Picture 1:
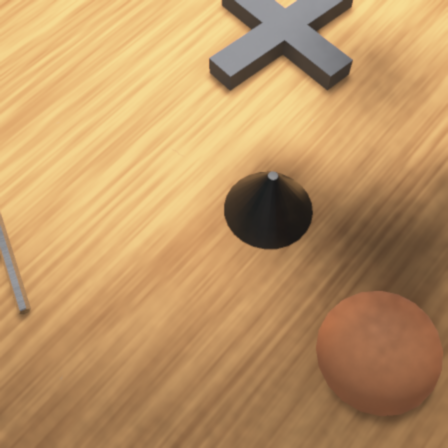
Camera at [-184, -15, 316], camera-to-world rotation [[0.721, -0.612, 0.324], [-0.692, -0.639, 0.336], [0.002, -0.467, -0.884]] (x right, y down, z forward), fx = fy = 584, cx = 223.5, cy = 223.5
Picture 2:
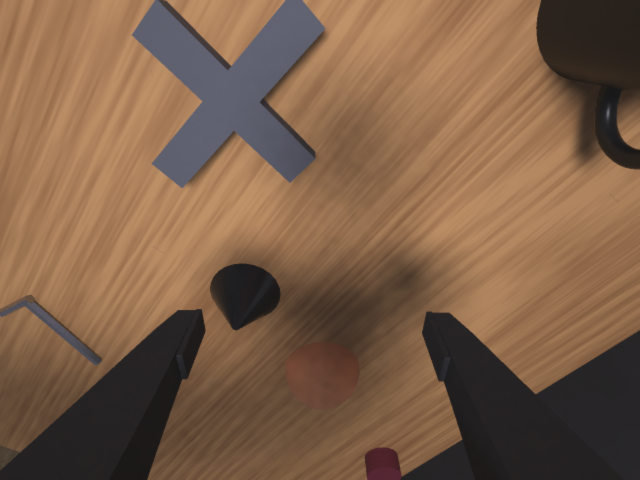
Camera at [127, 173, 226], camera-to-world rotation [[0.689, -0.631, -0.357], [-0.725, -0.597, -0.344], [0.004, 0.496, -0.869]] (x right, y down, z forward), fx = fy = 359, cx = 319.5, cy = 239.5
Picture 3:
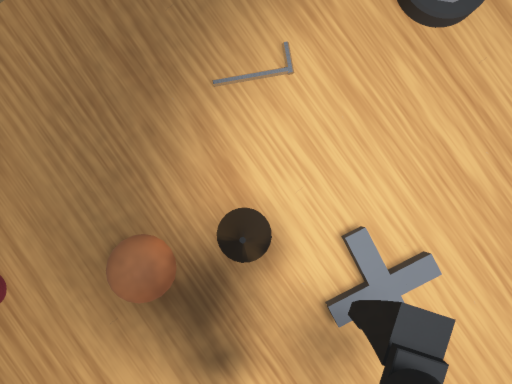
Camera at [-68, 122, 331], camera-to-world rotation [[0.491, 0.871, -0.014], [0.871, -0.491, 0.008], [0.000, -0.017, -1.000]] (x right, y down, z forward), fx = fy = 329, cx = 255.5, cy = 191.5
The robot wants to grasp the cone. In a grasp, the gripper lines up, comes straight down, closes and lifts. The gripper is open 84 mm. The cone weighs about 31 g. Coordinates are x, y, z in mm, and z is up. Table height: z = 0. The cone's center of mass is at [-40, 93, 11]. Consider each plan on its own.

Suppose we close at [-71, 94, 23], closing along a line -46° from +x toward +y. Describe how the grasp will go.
The fingers miss it, and close on air.

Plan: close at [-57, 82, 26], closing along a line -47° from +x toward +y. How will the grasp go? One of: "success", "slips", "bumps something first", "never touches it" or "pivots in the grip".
never touches it
